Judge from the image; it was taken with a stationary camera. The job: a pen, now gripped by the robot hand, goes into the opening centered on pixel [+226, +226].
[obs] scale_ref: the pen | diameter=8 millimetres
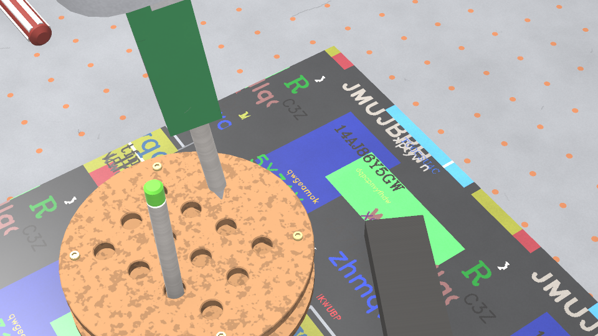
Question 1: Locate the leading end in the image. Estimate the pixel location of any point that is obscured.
(221, 198)
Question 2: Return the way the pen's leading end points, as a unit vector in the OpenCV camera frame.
[0.09, 0.53, 0.84]
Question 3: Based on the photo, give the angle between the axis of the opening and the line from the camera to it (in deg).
37
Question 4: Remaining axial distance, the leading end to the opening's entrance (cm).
4.26 cm
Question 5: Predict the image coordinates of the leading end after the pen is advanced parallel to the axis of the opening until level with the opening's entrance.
(228, 253)
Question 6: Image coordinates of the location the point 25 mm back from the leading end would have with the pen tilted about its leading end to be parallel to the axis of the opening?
(217, 162)
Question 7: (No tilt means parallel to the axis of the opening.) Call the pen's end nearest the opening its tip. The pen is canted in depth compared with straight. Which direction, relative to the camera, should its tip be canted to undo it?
Toward the camera
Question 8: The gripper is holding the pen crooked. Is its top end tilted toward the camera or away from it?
toward
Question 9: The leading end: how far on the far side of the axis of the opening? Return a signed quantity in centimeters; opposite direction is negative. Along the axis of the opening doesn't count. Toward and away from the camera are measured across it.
-1.64
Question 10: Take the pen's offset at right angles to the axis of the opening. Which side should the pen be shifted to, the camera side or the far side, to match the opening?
The far side, 16.4 mm.
